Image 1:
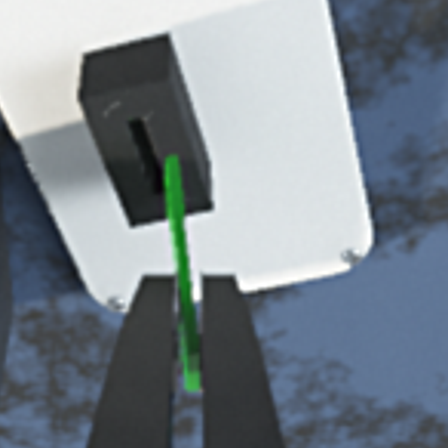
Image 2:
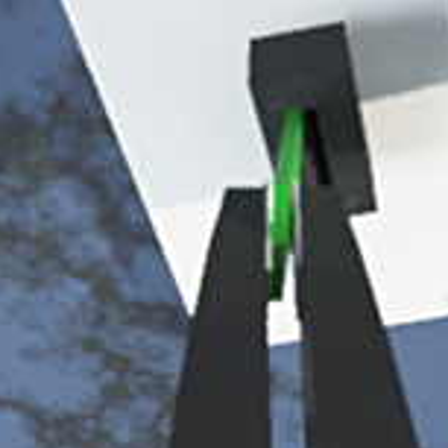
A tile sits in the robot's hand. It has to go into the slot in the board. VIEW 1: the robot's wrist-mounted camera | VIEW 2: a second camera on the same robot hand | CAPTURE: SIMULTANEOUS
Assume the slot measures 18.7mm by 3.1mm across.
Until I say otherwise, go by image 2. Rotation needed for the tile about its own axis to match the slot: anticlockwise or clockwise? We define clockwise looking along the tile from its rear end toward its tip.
anticlockwise
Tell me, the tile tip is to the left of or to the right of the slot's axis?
left
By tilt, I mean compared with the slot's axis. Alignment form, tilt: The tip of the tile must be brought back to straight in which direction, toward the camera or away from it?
The tip must be brought back 18.7° toward the camera.
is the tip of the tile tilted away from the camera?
yes
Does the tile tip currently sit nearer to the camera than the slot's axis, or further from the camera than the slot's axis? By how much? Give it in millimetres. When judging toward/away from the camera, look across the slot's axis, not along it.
nearer, 2 mm
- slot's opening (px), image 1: [148, 159]
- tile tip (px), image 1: [171, 181]
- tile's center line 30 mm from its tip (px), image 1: [188, 332]
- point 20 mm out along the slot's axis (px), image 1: [147, 232]
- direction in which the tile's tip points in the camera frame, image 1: [-0.11, -0.82, 0.56]
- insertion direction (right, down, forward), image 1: [-0.02, -0.61, 0.79]
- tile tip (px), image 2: [293, 157]
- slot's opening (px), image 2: [317, 153]
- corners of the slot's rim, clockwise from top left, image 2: [297, 112], [315, 109], [334, 191], [318, 194]
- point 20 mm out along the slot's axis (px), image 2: [321, 227]
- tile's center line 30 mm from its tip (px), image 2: [281, 223]
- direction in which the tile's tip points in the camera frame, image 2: [0.01, -0.32, 0.95]
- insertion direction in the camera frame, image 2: [-0.06, -0.60, 0.80]
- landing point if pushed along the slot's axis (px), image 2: [293, 143]
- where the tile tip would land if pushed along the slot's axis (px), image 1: [171, 167]
